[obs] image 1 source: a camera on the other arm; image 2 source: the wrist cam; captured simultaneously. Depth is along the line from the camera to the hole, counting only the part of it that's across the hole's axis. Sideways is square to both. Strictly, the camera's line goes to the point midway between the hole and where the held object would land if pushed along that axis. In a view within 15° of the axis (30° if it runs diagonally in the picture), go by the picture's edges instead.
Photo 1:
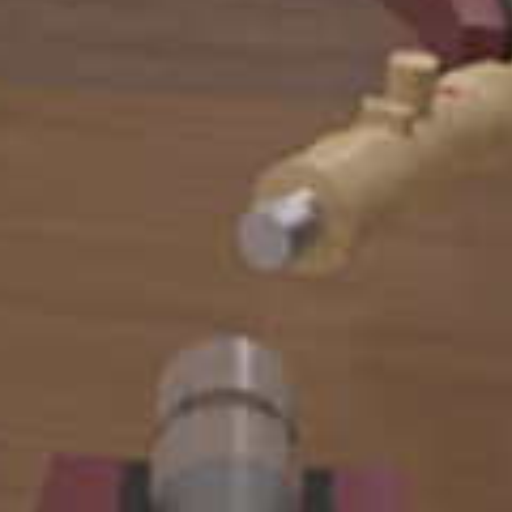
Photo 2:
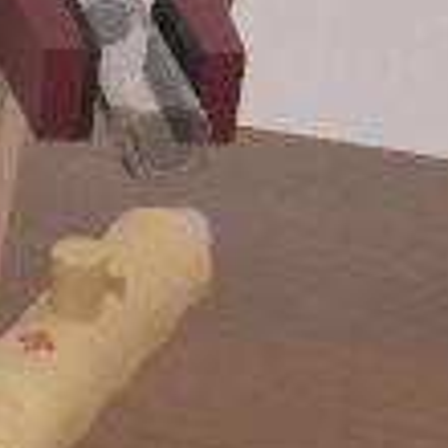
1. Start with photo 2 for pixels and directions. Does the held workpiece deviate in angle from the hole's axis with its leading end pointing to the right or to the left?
Right

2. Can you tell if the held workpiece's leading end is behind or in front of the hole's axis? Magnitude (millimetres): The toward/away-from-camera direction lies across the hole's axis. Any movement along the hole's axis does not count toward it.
In front, 2 mm
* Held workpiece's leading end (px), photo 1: [264, 240]
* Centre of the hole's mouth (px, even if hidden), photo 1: [227, 391]
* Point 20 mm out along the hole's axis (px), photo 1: [231, 259]
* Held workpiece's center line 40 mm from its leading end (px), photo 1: [475, 118]
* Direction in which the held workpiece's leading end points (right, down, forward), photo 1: [-0.56, 0.34, -0.76]
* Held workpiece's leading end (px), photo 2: [183, 230]
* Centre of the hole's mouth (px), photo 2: [167, 146]
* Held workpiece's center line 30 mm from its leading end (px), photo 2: [41, 384]
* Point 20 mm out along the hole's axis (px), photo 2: [206, 228]
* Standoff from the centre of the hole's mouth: 22 mm
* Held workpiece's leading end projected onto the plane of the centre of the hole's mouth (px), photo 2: [142, 139]
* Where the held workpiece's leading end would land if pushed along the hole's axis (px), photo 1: [264, 384]

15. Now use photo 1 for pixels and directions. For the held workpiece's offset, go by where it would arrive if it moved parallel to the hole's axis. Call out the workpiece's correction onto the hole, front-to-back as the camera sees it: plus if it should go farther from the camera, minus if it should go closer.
+1 mm

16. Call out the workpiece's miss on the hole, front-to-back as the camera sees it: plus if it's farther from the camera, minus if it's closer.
-1 mm
